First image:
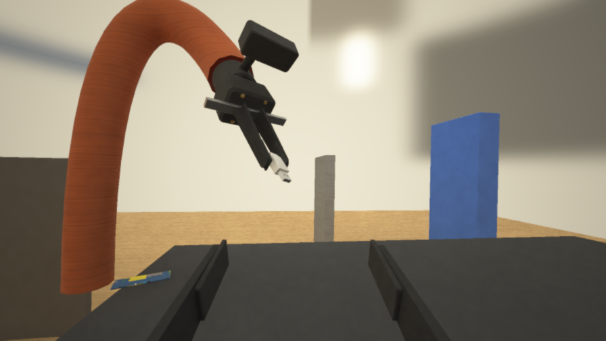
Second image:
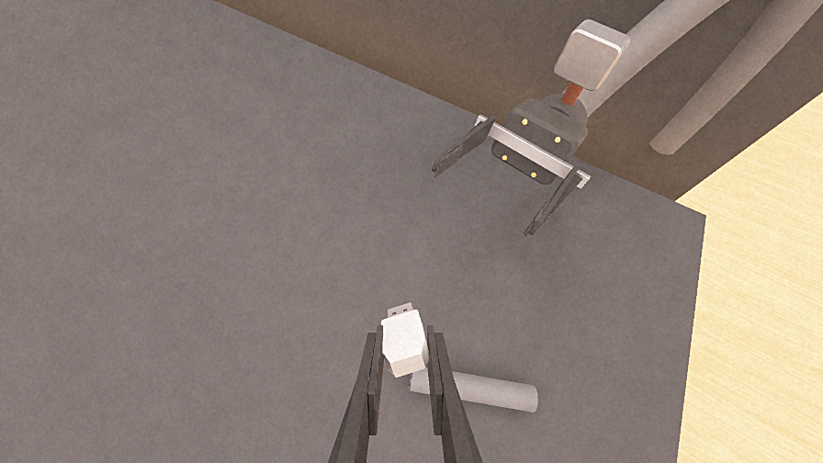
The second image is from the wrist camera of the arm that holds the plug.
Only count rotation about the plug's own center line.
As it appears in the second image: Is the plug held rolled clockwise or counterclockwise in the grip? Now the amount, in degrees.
counterclockwise, 16 deg
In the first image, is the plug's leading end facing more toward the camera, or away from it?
toward
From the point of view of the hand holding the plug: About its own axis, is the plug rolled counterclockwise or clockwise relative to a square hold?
counterclockwise
